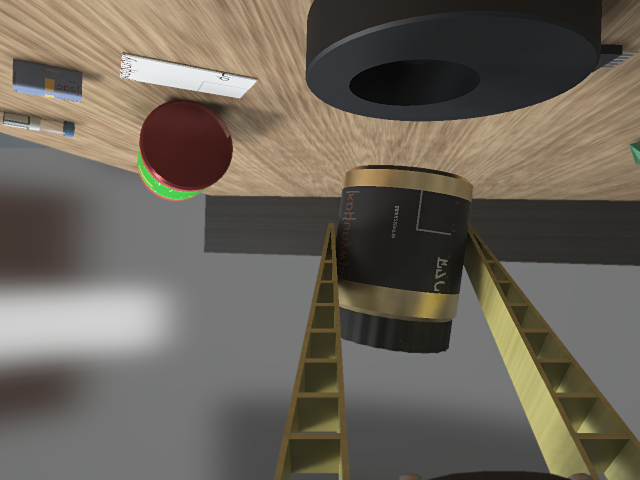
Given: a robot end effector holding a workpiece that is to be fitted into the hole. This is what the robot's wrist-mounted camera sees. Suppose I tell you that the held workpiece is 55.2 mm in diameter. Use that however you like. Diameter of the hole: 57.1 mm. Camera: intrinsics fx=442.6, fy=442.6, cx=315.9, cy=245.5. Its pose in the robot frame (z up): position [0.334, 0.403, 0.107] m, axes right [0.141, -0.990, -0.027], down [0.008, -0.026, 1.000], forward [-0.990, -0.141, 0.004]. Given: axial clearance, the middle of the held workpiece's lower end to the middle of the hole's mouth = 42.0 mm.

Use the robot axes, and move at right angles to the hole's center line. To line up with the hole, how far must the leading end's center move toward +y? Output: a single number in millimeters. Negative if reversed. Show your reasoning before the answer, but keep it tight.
Move to the right ≈ 1.1 mm, along [0.34, -0.94, 0.00]
Move away from the viewer ≈ 6.0 mm, along [-0.94, -0.34, 0.00]
y: 1.1 × -0.94 + 6.0 × -0.34 = -3.1 mm
Answer: -3.1
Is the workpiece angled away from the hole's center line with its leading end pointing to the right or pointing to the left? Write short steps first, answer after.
Leading end at (407, 177)
50 mm back along its center line: (392, 291)
If it were straight, that would be at (404, 291)
The difference has a component of 11.7 px to the left
At about 2.33 px/mm, that's 11.7 / 2.33 = 5.0 mm
Its tail end leans asin(5.0 / 50) = 6° that way, so its leading end points to the right
Answer: Right
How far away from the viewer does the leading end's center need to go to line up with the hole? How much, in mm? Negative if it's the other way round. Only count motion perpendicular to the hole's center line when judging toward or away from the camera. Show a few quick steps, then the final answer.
Leading end at (407, 177), hole at (412, 85)
Gap along the axis ≈ 42.0 mm
Pushed straight in, it lands at (410, 81)
Its miss has a component of 4.9 px toward the viewer
Scale that way ≈ 0.82 px/mm
Offset = 4.9 / 0.82 = 6.0 mm
Answer: 6.0
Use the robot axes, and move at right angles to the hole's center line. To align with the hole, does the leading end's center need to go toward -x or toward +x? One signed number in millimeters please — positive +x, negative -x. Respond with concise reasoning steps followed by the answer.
Move to the right ≈ 1.1 mm, along [0.34, -0.94, 0.00]
Move away from the viewer ≈ 6.0 mm, along [-0.94, -0.34, 0.00]
x: 1.1 × 0.34 + 6.0 × -0.94 = -5.3 mm
Answer: -5.3
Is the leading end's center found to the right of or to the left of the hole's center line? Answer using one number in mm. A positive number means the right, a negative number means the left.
-1.1
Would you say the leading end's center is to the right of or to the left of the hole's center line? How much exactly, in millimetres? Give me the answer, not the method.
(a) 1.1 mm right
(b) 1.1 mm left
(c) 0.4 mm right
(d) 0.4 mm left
b
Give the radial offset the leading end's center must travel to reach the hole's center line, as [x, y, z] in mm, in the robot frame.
[-5.3, -3.1, 0.0]
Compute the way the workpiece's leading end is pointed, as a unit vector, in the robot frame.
[0.02, -0.10, -0.99]
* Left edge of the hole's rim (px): (349, 88)
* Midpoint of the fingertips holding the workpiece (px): (397, 236)
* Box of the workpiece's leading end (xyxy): [349, 164, 468, 187]
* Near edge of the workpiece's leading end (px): (407, 166)
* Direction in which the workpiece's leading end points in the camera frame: [0.13, -0.99, -0.01]
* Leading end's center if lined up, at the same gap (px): (410, 179)
